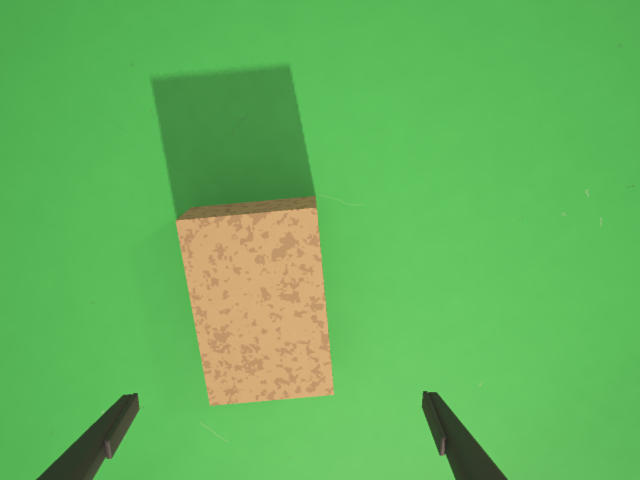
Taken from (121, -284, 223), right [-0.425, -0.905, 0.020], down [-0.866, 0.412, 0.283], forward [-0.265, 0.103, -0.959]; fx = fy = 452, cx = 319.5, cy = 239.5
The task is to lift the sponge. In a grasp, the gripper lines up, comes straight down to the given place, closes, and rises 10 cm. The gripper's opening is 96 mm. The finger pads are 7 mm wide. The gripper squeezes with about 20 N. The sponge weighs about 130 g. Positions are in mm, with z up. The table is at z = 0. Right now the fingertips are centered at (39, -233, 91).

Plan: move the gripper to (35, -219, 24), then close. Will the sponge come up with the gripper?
Yes.
